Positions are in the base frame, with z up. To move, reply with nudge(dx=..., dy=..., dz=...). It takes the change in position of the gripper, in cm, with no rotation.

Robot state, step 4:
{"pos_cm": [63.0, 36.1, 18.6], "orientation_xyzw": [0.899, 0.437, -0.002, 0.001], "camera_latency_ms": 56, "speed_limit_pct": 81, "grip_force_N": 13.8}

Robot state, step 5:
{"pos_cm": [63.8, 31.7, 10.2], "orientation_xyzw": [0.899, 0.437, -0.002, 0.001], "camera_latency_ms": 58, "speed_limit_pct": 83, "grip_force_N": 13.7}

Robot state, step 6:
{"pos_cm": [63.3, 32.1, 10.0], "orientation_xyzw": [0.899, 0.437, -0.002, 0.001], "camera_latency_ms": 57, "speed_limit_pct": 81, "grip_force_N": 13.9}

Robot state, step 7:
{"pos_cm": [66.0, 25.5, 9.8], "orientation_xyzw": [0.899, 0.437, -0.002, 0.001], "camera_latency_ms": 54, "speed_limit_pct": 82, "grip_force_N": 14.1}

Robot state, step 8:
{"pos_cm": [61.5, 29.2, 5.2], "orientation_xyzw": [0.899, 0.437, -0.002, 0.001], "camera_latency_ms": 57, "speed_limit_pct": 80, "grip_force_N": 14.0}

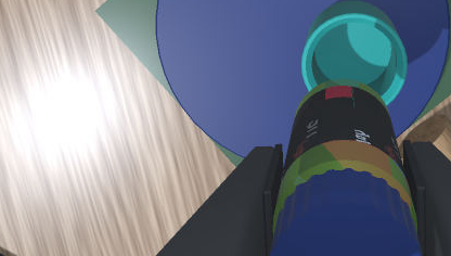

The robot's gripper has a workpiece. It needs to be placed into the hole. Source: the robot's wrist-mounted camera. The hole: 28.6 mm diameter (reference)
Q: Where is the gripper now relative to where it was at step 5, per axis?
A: [-2.3, -2.5, -5.0]
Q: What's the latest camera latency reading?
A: 57 ms
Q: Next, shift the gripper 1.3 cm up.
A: nudge(dx=0.0, dy=0.0, dz=1.3)
